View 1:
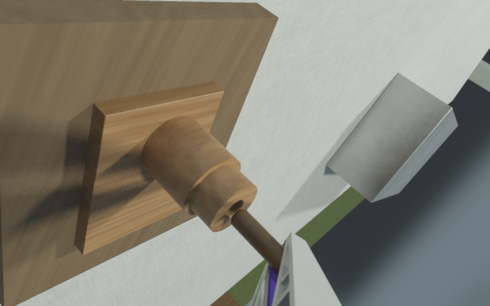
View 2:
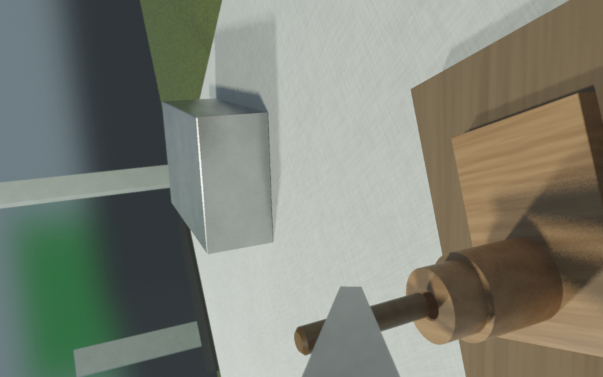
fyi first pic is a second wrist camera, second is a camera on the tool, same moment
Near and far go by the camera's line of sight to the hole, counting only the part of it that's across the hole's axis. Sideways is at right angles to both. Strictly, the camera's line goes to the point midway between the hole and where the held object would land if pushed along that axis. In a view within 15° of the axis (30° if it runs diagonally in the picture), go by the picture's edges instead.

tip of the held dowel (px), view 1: (236, 215)
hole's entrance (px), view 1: (234, 209)
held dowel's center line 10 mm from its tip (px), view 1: (260, 239)
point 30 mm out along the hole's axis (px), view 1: (310, 285)
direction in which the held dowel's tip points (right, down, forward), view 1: [-0.67, -0.61, 0.43]
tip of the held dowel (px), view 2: (423, 304)
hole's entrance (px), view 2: (428, 305)
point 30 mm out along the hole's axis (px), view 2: (315, 336)
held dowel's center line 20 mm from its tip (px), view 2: (350, 326)
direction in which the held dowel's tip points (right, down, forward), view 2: [0.90, -0.14, 0.41]
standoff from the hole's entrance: 1.7 mm
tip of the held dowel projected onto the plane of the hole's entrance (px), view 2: (429, 302)
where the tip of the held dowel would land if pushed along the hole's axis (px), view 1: (233, 211)

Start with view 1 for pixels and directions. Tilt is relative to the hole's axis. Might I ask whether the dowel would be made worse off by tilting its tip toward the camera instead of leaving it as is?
No

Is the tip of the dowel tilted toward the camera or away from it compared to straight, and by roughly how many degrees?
Away from the camera, 2°

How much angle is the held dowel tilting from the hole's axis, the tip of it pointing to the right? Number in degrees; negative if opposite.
0

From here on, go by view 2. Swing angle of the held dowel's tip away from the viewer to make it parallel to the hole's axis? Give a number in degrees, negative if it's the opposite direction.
-1
